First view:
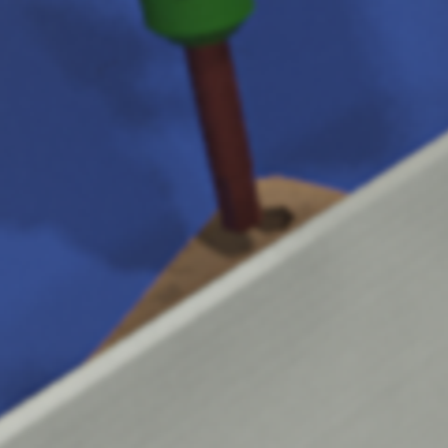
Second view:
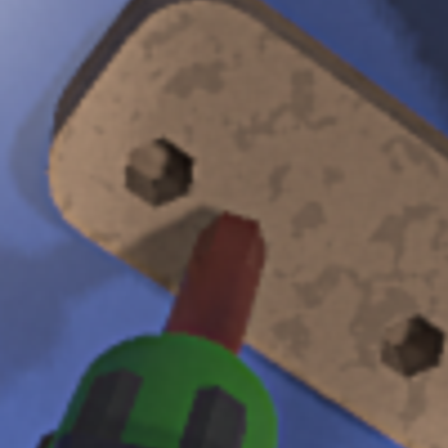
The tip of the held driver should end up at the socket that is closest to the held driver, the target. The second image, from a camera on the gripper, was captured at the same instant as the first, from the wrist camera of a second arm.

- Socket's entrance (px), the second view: (159, 172)
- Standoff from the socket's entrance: 5.7 mm
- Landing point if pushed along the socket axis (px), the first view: (247, 252)
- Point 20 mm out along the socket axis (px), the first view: (259, 119)
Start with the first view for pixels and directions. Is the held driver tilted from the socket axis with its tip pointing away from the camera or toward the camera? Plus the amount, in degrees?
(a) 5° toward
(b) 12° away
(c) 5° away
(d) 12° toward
d
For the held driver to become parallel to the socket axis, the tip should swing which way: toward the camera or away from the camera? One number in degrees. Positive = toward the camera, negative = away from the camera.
-12
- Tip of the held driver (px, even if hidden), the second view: (233, 241)
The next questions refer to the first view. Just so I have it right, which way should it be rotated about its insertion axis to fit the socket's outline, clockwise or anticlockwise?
Clockwise
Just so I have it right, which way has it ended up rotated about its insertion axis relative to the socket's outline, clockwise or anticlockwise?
Anticlockwise
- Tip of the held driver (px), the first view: (243, 224)
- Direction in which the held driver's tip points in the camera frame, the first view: [0.11, 0.85, 0.52]
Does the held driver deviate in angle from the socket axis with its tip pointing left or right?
Right
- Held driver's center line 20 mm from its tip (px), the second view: (203, 336)
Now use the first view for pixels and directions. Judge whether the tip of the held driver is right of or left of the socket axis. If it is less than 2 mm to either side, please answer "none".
Left
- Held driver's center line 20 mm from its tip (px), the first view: (219, 108)
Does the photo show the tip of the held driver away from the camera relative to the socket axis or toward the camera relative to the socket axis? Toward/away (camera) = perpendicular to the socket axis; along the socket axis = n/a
Toward
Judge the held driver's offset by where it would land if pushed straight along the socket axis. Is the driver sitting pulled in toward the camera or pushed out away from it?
Pulled in toward the camera, 7.4 mm.
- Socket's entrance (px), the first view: (273, 219)
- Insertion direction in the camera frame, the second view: [0.03, -0.33, 0.95]
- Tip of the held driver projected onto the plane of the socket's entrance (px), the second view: (229, 219)
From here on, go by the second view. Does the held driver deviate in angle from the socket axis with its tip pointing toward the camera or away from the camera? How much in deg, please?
Toward, 1°
